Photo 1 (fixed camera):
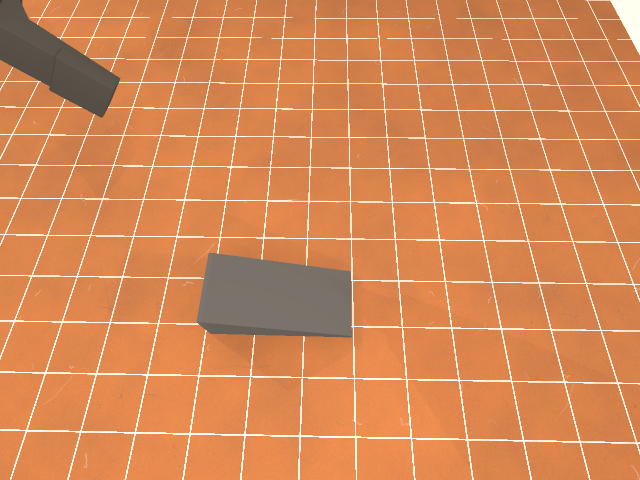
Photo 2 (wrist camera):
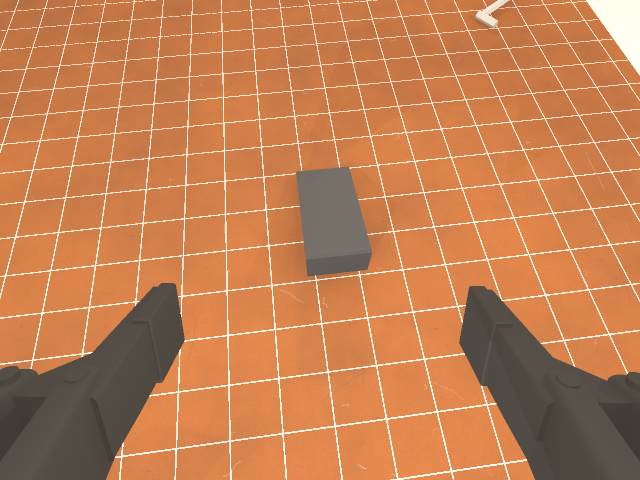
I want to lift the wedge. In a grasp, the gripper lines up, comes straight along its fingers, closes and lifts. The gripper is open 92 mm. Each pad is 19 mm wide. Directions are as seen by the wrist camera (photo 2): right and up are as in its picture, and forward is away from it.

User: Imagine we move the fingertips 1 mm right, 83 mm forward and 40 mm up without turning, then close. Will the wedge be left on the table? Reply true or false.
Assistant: false
